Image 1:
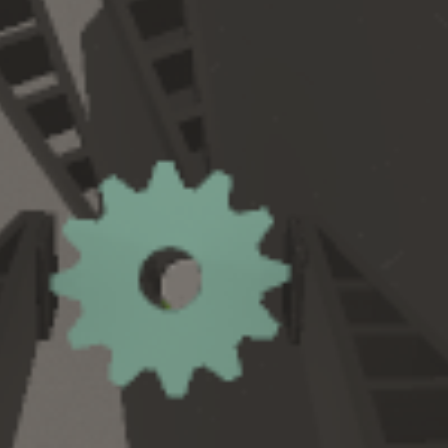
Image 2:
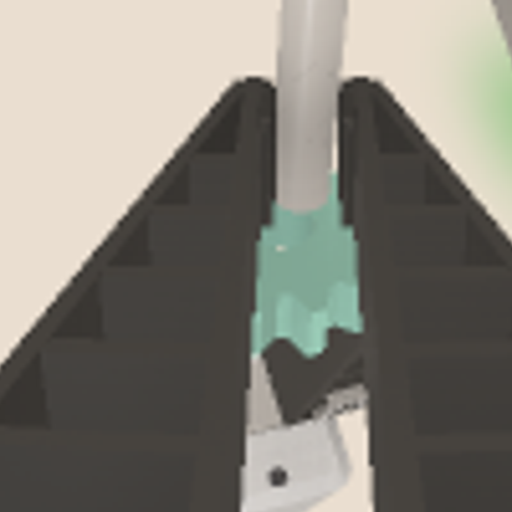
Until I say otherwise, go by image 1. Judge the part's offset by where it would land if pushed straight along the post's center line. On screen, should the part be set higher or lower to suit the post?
lower
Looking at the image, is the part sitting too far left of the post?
Yes
